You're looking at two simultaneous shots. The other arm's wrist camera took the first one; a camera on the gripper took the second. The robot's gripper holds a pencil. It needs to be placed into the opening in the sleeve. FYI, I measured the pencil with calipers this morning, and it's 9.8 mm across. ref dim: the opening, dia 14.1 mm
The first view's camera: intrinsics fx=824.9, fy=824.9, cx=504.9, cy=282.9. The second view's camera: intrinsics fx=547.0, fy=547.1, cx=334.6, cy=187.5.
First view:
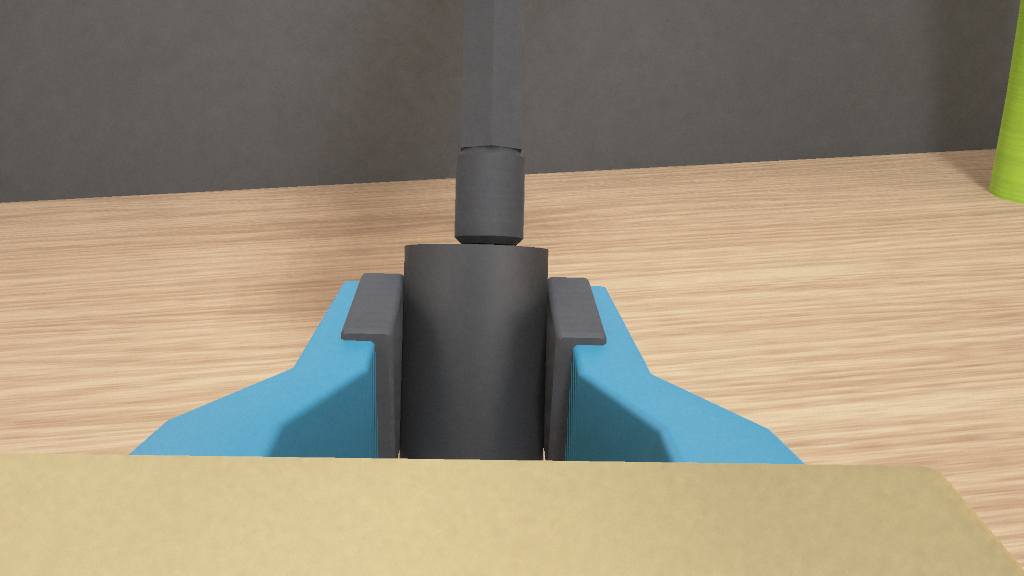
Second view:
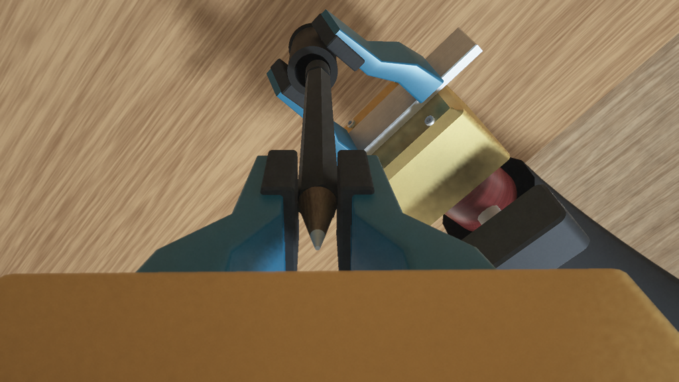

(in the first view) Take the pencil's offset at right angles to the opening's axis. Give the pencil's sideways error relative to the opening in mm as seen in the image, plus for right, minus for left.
+1.7 mm
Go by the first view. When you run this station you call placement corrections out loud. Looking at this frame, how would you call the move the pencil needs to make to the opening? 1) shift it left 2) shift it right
1
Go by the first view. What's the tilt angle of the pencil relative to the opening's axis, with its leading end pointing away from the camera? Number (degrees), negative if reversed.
0
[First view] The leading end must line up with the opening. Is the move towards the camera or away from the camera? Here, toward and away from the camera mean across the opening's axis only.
away
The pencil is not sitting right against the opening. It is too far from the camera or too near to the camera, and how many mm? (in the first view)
Too near to the camera, by 1.3 mm.
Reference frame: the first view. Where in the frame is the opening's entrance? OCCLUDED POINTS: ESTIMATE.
(476, 248)
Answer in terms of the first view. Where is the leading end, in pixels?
(488, 244)
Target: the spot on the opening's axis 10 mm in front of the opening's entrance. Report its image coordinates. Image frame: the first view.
(478, 178)
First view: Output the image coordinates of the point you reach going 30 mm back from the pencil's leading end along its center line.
(493, 34)
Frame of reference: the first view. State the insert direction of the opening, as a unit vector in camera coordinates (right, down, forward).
[-0.02, 1.00, -0.01]
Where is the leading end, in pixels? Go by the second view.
(317, 71)
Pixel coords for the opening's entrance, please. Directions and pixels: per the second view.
(312, 71)
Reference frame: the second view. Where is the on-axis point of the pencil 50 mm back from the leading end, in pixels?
(317, 109)
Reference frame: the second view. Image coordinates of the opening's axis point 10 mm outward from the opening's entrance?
(312, 78)
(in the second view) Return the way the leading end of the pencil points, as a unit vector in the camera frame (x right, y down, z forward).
[-0.03, -0.44, 0.90]
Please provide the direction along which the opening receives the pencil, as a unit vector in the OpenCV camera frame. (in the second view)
[-0.03, -0.44, 0.90]
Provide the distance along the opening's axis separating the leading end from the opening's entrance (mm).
0.4 mm
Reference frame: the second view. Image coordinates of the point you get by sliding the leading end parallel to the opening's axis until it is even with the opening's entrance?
(317, 70)
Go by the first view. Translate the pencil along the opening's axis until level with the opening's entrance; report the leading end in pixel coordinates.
(488, 248)
